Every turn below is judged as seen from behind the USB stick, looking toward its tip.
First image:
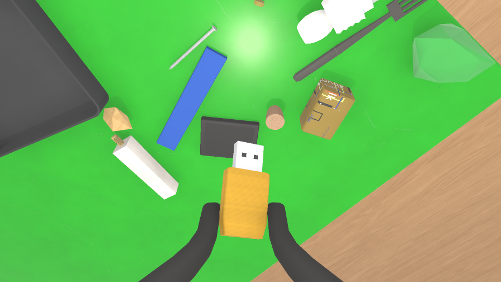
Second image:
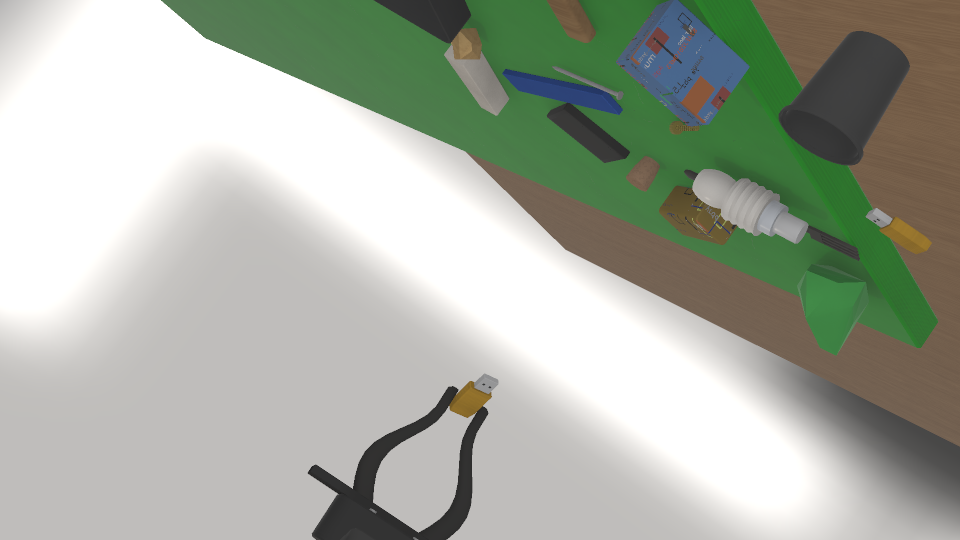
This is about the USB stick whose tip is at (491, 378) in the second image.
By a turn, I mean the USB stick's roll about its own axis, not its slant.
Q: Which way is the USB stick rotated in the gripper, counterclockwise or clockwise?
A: Clockwise

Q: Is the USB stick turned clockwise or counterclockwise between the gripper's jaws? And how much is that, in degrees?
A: 22° clockwise
